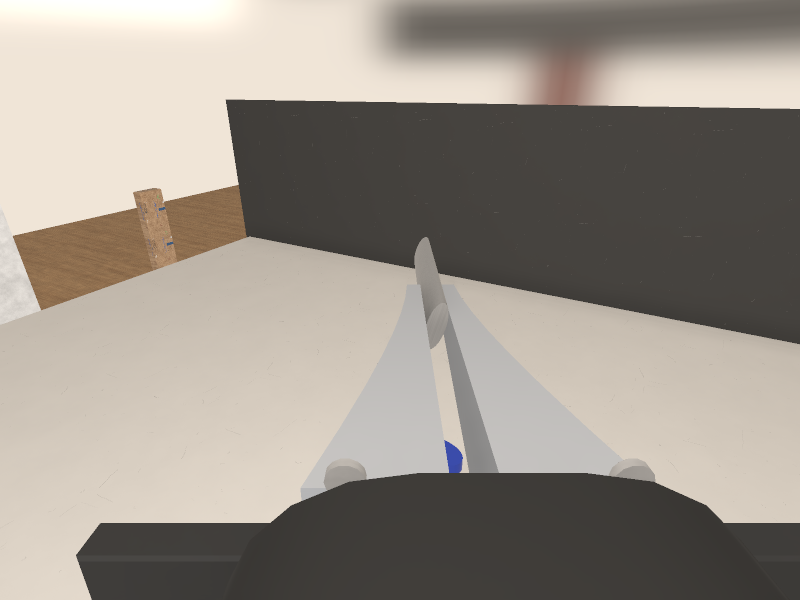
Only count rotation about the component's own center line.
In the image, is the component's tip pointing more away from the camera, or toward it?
away
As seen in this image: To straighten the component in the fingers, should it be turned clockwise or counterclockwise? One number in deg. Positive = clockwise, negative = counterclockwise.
-17
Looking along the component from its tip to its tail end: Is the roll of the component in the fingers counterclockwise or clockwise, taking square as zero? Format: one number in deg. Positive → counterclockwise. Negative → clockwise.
17
